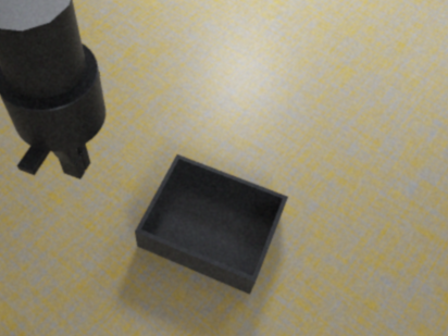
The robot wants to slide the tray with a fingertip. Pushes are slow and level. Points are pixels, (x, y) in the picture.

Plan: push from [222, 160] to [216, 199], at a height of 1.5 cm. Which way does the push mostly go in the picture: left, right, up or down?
down

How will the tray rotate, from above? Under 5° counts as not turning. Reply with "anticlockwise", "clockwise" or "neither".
neither
